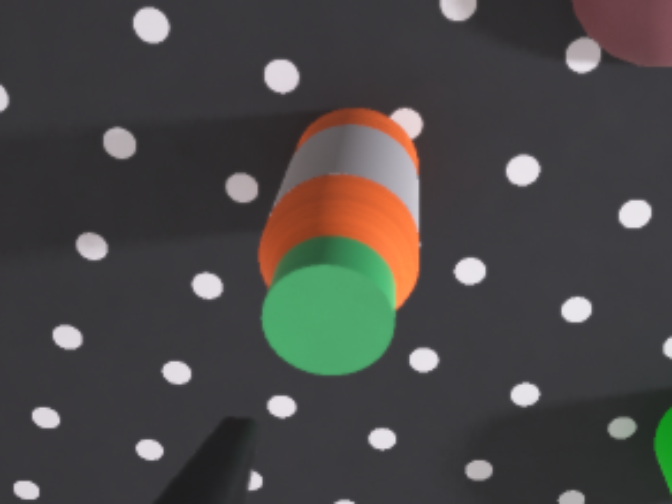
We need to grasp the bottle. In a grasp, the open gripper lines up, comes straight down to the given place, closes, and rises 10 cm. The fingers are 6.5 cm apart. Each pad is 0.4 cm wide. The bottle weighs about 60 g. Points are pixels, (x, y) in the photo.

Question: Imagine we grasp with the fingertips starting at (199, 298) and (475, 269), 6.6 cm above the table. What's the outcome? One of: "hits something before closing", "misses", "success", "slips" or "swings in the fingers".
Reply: success
